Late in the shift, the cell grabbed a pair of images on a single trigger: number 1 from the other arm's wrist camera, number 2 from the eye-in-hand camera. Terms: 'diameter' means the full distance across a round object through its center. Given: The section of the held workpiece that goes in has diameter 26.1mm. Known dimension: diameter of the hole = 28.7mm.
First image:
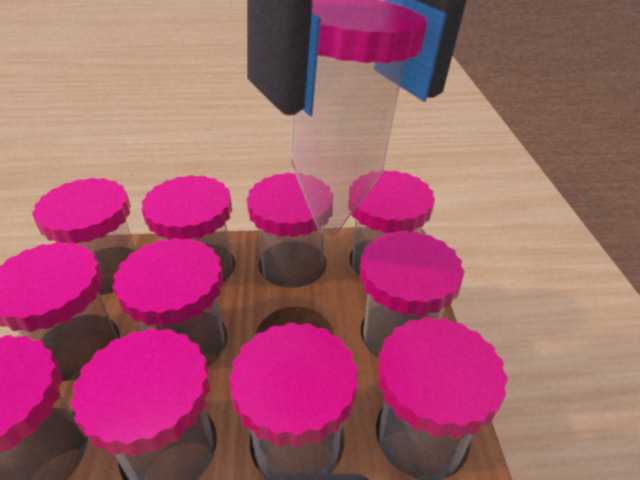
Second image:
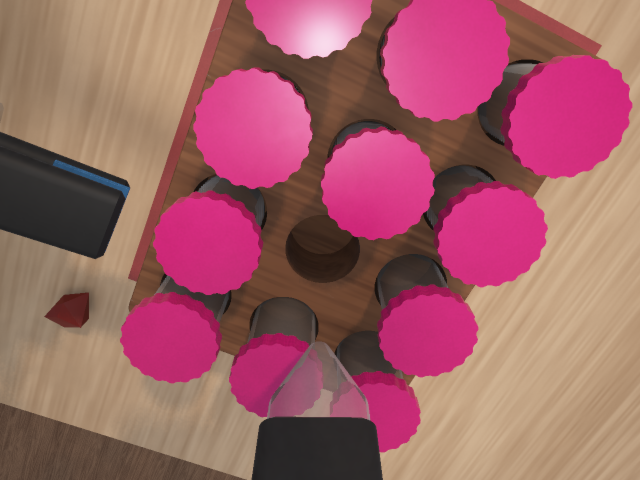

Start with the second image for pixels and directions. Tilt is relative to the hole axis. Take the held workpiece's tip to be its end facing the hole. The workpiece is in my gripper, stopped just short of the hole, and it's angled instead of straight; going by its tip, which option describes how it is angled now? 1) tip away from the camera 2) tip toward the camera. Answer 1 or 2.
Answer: 2
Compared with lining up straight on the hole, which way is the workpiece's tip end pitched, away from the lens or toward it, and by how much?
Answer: Toward the lens, 6°
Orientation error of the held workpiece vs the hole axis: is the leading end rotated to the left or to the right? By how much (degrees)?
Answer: 0°
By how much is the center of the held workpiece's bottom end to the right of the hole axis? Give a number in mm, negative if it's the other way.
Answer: -1
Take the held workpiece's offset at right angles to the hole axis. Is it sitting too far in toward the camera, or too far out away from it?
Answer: Too far out away from it
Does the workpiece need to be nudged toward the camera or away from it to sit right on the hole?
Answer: Toward it
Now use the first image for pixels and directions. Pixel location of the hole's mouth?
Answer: (294, 336)
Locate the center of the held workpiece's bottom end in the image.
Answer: (328, 228)
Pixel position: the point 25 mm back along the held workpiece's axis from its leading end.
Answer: (337, 156)
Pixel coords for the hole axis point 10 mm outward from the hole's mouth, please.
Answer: (293, 318)
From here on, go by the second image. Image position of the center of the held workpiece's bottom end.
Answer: (319, 349)
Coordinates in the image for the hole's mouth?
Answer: (322, 249)
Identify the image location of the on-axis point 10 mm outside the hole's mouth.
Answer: (322, 261)
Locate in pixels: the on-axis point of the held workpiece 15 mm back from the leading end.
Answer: (318, 387)
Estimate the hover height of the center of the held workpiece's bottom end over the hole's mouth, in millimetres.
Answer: 46 mm
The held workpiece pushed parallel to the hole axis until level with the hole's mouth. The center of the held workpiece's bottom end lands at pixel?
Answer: (320, 278)
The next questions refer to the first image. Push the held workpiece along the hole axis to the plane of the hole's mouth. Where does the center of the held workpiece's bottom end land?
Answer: (325, 325)
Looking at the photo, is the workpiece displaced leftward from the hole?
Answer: No
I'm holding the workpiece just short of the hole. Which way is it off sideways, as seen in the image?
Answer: Right.
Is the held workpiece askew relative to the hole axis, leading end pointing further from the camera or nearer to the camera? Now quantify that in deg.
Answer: Nearer, 3°
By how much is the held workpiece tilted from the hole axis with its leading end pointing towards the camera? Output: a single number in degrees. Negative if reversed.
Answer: 3
